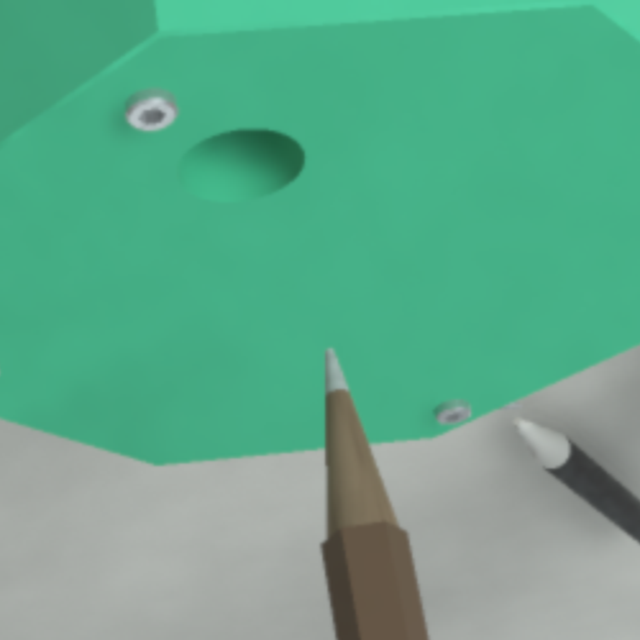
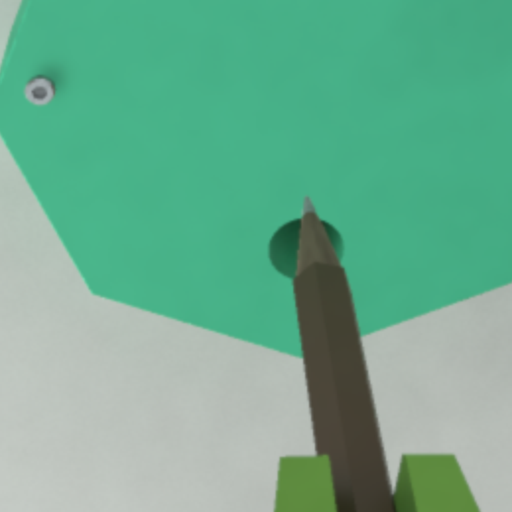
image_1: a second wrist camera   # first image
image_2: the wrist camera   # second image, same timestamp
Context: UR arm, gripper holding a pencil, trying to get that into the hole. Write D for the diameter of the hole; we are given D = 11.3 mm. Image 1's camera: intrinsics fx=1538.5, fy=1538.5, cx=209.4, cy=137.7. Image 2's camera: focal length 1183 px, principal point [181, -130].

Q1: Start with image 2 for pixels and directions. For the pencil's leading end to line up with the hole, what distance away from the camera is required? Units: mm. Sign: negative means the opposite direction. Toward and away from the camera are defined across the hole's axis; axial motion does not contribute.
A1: 16.7
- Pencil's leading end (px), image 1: [329, 350]
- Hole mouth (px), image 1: [241, 166]
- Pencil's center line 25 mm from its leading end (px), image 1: [379, 623]
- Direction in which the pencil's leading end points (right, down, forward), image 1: [-0.12, -0.82, 0.57]
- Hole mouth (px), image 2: [306, 249]
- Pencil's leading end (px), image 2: [306, 198]
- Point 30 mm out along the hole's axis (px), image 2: [330, 403]
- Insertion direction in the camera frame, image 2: [0.00, -0.34, 0.94]
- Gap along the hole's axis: 10.9 mm
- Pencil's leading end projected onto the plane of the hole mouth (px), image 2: [299, 153]
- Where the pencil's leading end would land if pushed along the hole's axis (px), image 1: [310, 248]
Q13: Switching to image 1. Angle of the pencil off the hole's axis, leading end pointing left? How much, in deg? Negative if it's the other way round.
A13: 0.0
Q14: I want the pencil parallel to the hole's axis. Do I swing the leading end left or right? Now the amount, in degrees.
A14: 0.0 deg
